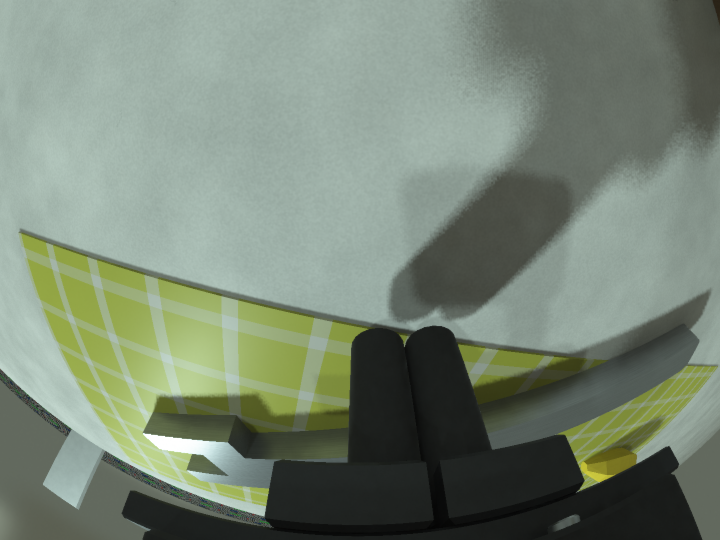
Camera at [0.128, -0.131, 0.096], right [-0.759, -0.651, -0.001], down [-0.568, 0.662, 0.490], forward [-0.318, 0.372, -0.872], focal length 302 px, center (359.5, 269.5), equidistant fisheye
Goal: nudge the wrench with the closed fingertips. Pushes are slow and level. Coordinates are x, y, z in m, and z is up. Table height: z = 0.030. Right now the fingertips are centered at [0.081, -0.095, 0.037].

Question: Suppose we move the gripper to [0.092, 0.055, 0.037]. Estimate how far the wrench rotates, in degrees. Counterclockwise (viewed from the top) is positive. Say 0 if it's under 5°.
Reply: 20
